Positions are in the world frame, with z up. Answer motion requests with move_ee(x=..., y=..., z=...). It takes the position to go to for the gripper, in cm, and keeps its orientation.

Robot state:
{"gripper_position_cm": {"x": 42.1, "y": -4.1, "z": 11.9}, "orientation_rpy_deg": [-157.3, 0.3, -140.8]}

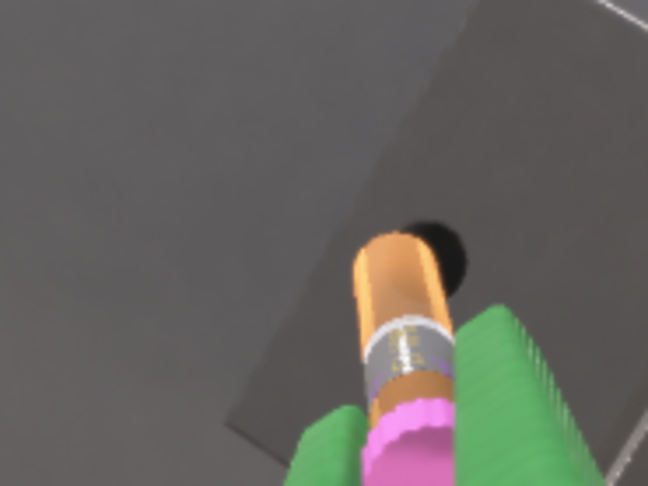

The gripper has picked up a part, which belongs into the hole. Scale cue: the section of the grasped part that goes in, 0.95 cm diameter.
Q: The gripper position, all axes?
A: {"x": 42.1, "y": -4.1, "z": 11.9}
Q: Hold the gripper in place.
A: move_ee(x=42.1, y=-4.1, z=11.9)
